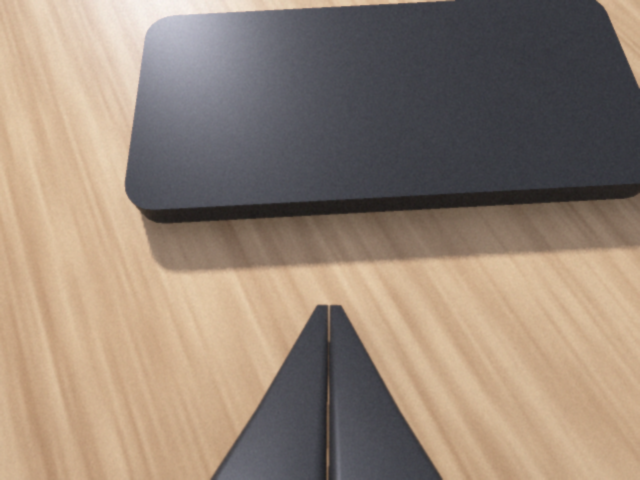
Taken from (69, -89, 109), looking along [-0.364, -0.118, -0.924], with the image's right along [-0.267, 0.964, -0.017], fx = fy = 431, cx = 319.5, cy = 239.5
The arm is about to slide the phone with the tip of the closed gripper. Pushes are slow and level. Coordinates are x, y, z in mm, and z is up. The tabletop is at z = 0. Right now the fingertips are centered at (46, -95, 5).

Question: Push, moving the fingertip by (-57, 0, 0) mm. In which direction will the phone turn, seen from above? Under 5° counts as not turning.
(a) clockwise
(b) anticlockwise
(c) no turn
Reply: c
